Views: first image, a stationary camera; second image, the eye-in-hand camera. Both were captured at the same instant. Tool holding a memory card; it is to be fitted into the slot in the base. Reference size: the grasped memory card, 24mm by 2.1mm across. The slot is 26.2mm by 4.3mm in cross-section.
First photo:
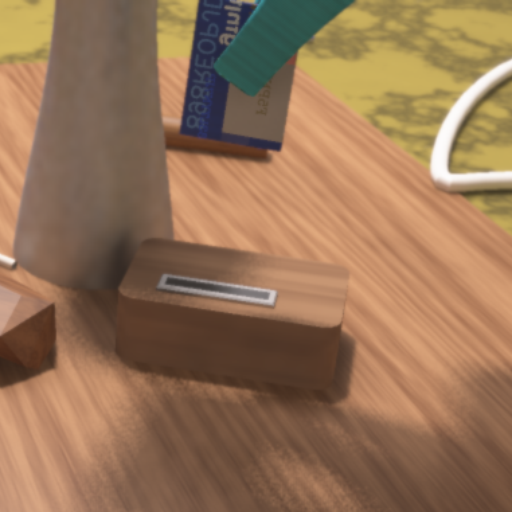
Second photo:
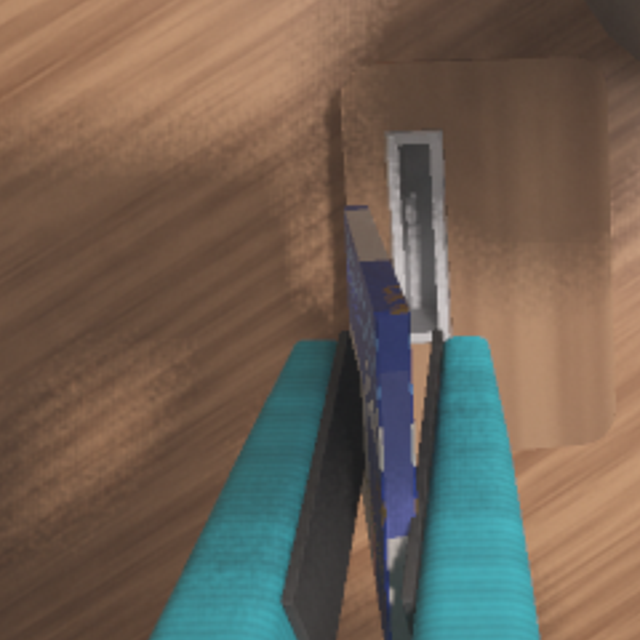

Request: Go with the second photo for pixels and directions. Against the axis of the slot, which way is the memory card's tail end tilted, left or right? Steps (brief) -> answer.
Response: Leading end at (361, 331)
30 mm back along its center line: (396, 486)
If it were straight, that would be at (313, 478)
The difference has a component of 82.3 px right
At about 16.41 px/mm, that's 82.3 / 16.41 = 5.0 mm
Its tail end leans asin(5.0 / 30) = 10° that way, so its leading end points left
Final answer: Right

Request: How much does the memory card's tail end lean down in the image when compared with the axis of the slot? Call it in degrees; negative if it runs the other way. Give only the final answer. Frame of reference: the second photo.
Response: 2

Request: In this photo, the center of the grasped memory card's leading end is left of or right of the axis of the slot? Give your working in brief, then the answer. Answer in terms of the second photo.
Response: Leading end at (361, 331), slot at (418, 239)
Gap along the axis ≈ 40.1 mm
Pushed straight in, it lands at (390, 241)
Its miss has a component of 28.3 px left
Scale that way ≈ 7.45 px/mm
Offset = 28.3 / 7.45 = 3.8 mm
Final answer: Left

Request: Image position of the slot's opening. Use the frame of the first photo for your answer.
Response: (217, 288)

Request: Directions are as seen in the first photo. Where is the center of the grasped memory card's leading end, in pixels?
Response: (230, 142)

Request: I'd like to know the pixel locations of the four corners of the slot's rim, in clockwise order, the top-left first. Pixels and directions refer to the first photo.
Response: (167, 276), (270, 292), (268, 300), (164, 284)

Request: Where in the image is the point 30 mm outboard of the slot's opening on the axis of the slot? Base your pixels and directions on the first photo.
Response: (228, 176)

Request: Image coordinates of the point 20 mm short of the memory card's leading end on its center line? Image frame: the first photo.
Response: (243, 56)

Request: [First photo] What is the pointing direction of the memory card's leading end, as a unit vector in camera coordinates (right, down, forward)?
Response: [-0.14, 0.93, 0.33]

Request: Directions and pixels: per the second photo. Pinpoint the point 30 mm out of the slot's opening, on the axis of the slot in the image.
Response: (407, 299)

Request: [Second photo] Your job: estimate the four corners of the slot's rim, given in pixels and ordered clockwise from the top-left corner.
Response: (397, 144), (429, 143), (439, 331), (407, 333)

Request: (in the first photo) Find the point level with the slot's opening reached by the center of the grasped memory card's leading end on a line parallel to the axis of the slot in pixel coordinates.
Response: (215, 295)
